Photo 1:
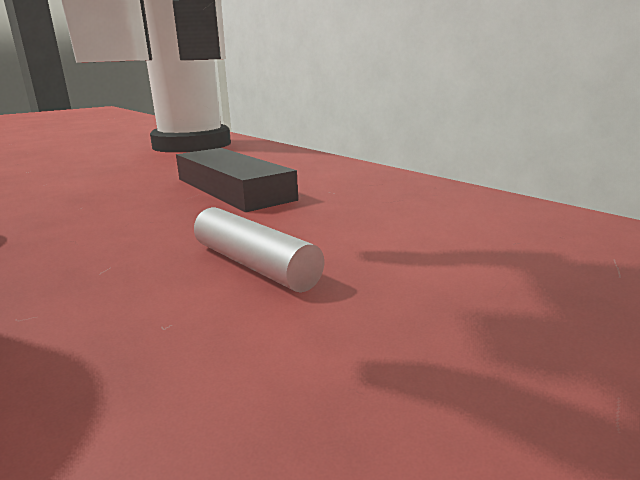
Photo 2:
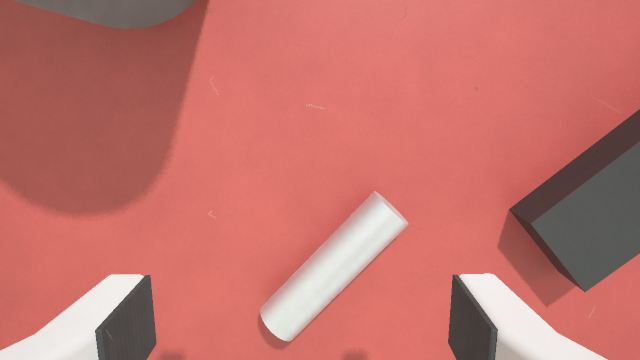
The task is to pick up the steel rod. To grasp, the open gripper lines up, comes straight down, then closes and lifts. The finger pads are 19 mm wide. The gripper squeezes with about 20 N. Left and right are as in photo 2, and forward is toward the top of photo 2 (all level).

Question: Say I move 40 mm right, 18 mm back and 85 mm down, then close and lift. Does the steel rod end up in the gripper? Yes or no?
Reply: No

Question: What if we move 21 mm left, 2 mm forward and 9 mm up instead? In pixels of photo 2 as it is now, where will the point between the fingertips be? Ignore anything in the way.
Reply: (210, 322)

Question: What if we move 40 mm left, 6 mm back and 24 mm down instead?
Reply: (174, 289)

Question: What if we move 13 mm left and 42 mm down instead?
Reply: (268, 248)
